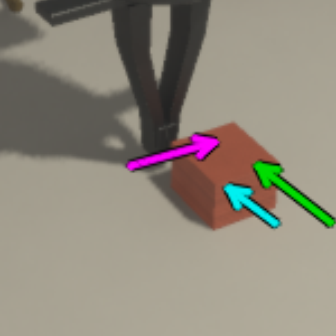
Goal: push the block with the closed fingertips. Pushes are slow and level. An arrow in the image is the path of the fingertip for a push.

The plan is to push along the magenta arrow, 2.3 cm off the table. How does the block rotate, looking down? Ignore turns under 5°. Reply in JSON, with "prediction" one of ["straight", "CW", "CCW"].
{"prediction": "CW"}

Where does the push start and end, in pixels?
From [131, 165] to [214, 142]
